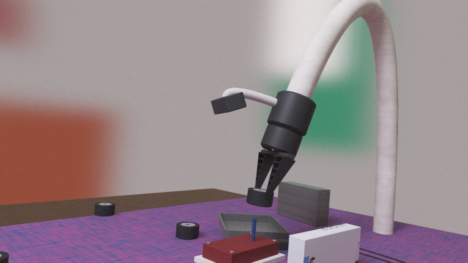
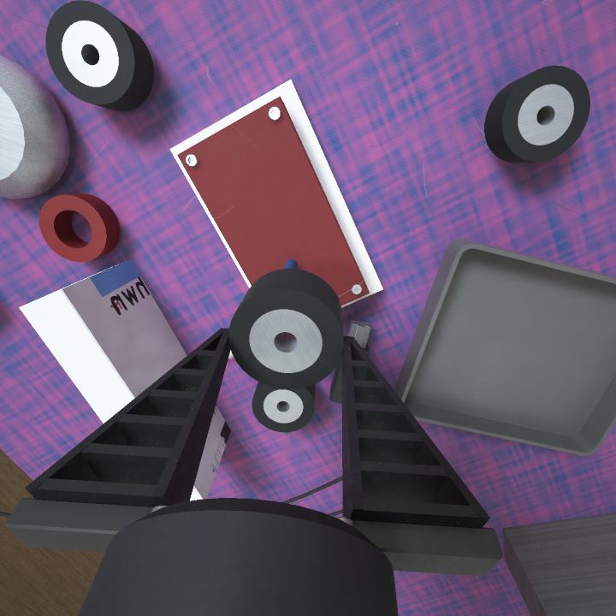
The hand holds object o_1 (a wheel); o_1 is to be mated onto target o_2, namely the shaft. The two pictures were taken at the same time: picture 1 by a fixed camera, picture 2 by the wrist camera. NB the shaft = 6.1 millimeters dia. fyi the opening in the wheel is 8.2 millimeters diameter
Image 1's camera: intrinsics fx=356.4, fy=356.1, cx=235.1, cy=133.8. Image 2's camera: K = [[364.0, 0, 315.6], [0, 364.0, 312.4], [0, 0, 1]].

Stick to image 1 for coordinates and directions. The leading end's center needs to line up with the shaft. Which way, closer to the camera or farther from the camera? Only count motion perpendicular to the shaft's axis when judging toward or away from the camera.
Closer
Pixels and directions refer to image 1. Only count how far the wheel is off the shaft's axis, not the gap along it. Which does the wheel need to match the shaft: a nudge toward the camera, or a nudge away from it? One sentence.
It needs a nudge toward the camera.
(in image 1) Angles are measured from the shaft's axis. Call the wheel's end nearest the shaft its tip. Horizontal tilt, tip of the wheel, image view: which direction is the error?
Left
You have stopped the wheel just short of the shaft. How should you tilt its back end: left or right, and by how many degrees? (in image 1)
Left, 5°
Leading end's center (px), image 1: (258, 204)
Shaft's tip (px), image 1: (254, 218)
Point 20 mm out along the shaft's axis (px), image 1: (255, 205)
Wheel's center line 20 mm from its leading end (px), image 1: (261, 191)
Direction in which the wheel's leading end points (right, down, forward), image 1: [-0.16, 0.99, -0.01]
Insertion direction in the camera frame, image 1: [-0.08, 1.00, -0.01]
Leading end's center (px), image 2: (292, 315)
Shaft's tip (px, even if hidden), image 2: (285, 282)
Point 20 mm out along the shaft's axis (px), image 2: (280, 296)
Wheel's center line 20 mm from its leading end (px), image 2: (286, 340)
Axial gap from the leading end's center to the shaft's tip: 21.1 mm
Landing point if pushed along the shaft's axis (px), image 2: (296, 298)
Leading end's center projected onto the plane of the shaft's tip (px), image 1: (257, 217)
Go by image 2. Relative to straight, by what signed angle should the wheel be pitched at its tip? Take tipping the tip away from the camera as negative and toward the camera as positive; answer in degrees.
-5°
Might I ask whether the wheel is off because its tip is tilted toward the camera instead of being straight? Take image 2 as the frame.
Yes
